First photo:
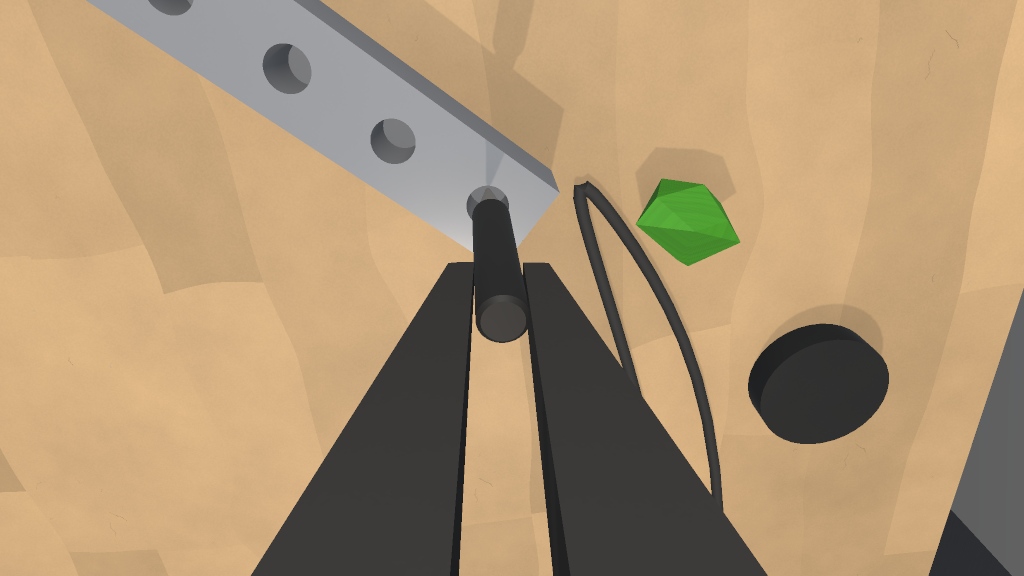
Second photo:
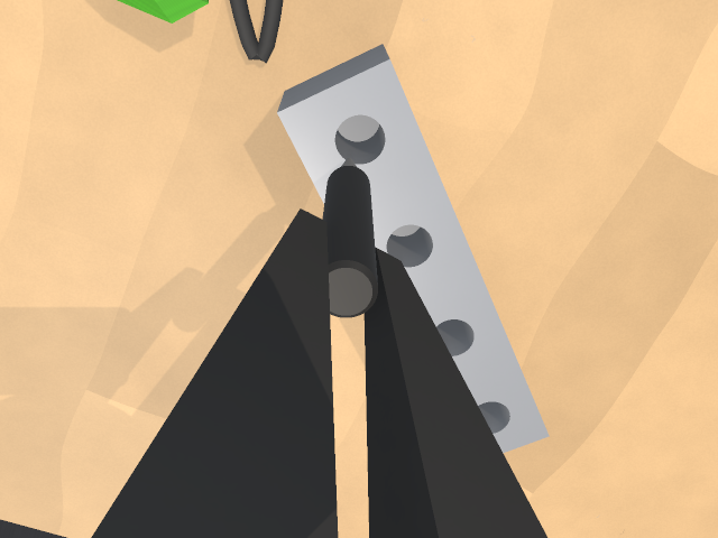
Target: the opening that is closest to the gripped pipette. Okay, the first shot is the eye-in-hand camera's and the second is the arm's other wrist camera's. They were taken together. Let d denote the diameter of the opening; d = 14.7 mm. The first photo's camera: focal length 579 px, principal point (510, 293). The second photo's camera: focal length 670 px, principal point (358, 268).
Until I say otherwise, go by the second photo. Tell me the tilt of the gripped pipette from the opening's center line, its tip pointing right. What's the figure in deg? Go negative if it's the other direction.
+1
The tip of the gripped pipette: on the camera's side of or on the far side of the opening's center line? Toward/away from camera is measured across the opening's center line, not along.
Far side
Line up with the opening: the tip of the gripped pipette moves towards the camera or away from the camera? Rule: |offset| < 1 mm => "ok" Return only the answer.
Towards
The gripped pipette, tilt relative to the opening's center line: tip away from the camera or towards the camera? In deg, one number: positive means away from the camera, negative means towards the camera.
+2
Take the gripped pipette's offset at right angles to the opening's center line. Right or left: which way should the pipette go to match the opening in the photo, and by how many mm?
Right, 3.8 mm
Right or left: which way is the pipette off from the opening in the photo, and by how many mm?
Left, 3.8 mm
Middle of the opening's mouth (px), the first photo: (487, 206)
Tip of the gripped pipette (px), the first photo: (488, 190)
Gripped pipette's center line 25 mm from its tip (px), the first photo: (490, 215)
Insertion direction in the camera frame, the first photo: [-0.03, -0.44, 0.90]
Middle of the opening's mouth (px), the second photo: (360, 140)
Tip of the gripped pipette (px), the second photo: (349, 160)
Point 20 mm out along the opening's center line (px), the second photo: (362, 159)
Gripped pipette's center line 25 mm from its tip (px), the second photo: (348, 185)
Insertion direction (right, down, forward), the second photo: [-0.03, -0.44, 0.90]
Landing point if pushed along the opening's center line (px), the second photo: (349, 158)
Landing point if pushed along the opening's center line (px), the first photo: (488, 188)
